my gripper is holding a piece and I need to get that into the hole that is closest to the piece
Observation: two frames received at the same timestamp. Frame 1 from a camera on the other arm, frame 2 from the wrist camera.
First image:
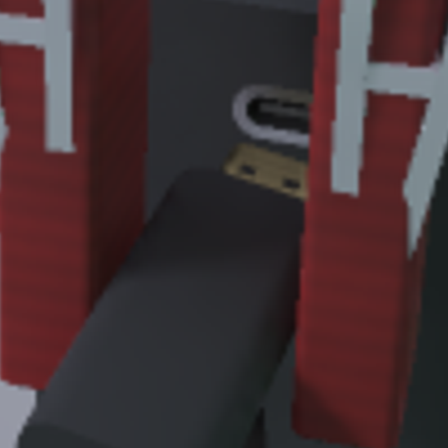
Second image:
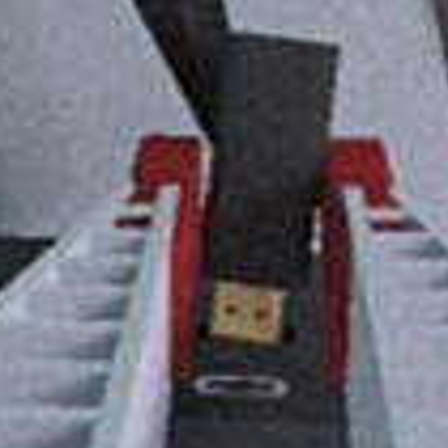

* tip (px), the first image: x=279, y=165
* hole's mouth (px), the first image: x=296, y=117
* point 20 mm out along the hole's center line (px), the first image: x=240, y=246
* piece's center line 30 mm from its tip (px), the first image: x=141, y=423
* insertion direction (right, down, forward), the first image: [0.27, -0.39, 0.88]
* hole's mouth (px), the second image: x=240, y=386
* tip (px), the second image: x=243, y=336
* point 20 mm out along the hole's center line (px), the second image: x=247, y=227
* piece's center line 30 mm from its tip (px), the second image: x=277, y=88
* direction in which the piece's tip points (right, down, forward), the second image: [-0.13, 0.98, 0.13]
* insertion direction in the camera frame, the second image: [-0.04, 0.97, 0.23]
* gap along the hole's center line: 5.9 mm
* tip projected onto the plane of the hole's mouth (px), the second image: x=241, y=381
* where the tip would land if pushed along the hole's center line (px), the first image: x=294, y=130
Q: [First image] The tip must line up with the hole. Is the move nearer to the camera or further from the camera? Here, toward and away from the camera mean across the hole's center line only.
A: nearer
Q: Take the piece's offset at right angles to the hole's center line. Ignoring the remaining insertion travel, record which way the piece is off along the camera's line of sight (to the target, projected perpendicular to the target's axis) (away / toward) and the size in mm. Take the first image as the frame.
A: Away, 1.2 mm
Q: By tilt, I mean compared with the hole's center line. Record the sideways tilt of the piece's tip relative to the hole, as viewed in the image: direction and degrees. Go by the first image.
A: Right, 3°
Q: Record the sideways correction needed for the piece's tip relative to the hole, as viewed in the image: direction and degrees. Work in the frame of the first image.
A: Left, 3°
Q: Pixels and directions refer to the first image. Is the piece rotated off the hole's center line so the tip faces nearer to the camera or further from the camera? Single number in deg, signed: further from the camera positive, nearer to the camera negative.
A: -7
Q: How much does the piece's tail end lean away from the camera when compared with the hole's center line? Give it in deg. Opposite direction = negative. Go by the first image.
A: 7
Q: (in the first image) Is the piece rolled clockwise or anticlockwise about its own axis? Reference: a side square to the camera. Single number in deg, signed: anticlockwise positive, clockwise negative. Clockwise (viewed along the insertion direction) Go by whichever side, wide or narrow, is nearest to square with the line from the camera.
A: 14
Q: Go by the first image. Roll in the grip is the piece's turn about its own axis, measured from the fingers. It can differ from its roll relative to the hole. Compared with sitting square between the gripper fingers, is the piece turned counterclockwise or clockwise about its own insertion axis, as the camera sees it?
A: Clockwise
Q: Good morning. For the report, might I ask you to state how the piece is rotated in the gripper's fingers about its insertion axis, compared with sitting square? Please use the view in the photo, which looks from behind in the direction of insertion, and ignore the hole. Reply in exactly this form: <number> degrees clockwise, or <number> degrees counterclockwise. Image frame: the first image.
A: 7 degrees clockwise
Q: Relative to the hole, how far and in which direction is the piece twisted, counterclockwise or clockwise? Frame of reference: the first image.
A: It's twisted 6° clockwise.
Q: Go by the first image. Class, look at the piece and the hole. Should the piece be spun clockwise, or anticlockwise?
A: anticlockwise
